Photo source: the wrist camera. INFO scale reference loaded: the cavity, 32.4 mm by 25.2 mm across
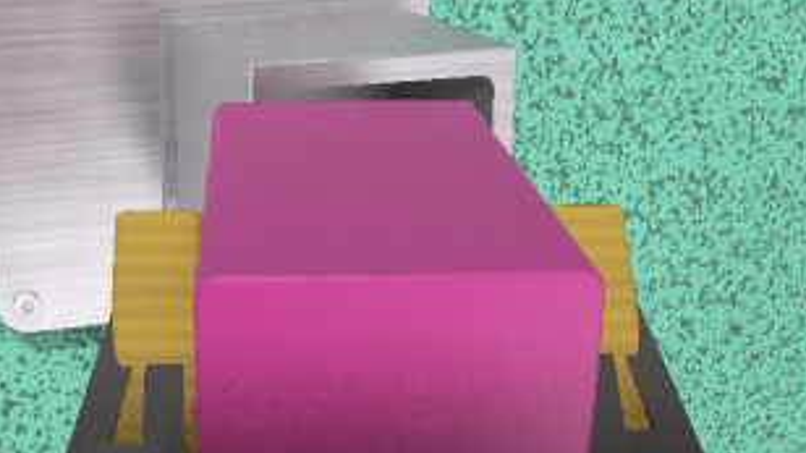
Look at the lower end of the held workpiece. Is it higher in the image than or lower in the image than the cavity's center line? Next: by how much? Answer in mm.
2 mm higher

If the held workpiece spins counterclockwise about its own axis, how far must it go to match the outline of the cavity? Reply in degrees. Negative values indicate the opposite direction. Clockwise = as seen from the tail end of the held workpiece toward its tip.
0

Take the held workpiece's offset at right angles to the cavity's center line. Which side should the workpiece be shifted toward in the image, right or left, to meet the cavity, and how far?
Right, 13 mm

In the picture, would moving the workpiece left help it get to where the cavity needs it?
No

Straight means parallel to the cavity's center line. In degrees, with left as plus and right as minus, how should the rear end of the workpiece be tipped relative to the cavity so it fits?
-19°

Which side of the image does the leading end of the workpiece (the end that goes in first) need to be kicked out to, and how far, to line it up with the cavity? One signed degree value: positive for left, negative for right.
19°

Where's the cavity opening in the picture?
(387, 172)

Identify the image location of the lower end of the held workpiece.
(344, 198)

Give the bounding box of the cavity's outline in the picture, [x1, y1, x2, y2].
[276, 74, 494, 273]

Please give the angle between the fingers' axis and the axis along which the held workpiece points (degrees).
45

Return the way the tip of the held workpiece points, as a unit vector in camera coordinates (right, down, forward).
[-0.01, -0.21, 0.98]

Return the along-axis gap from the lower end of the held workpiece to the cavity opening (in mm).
16

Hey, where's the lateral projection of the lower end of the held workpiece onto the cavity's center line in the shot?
(440, 205)

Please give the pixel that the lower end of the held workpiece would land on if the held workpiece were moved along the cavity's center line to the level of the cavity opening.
(298, 165)

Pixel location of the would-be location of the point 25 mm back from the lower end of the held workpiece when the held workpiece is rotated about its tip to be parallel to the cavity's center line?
(437, 264)
